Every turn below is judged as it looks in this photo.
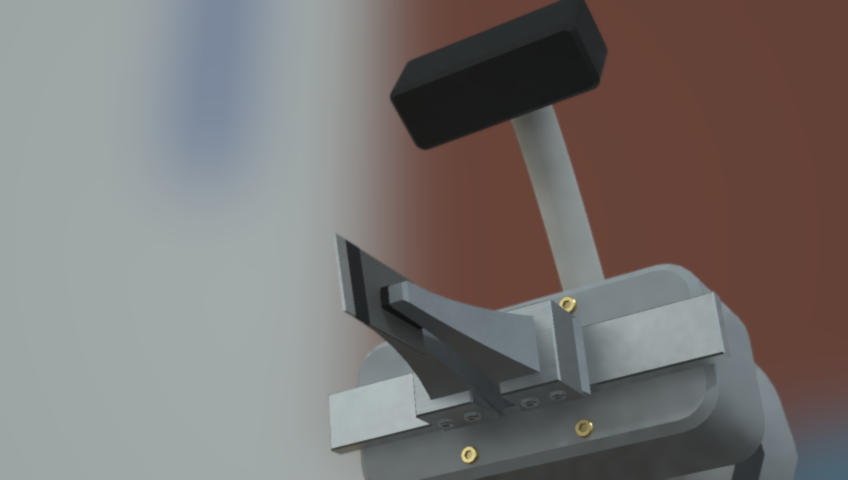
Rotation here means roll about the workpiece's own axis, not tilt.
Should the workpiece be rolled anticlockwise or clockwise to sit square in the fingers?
Clockwise
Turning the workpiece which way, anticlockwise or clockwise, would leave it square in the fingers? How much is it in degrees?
Clockwise, 5 deg
